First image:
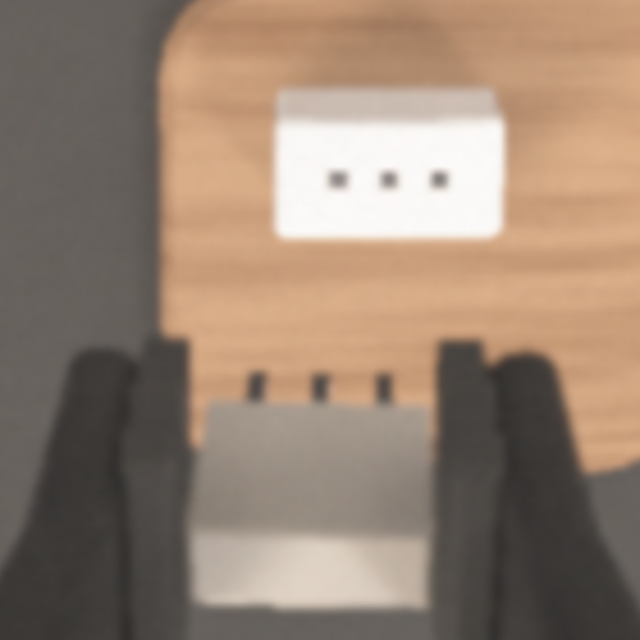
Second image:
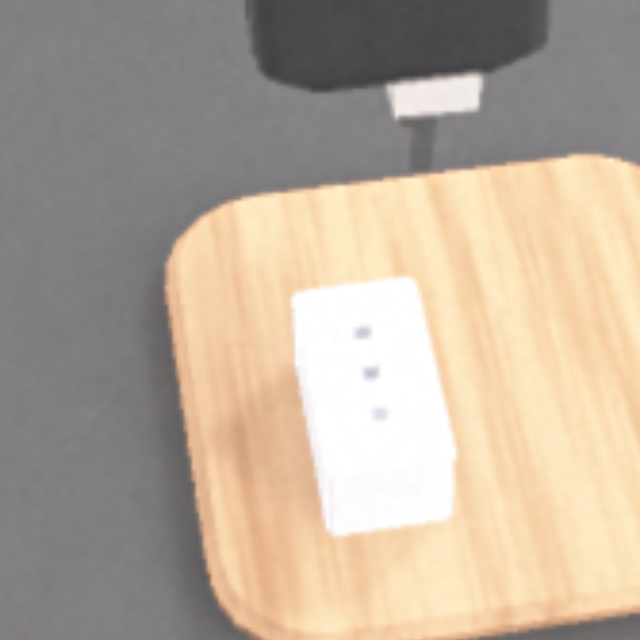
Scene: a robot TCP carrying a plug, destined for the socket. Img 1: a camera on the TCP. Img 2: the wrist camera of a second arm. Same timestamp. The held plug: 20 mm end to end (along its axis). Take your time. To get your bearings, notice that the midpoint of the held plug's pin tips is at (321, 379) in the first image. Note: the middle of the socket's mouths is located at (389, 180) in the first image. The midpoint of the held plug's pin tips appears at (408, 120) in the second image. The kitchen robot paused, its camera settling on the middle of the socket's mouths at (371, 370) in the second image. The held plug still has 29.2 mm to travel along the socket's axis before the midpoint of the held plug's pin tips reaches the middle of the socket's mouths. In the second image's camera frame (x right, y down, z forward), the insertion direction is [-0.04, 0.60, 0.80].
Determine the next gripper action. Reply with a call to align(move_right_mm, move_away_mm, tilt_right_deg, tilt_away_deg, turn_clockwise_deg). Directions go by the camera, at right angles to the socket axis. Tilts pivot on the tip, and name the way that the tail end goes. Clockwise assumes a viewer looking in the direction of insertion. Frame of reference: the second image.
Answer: align(-2.1, 4.3, -3, 1, 0)
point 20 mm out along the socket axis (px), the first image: (399, 294)
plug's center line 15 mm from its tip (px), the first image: (312, 519)
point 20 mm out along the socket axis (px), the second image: (371, 172)
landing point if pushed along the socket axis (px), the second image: (402, 422)
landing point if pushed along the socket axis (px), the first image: (321, 197)
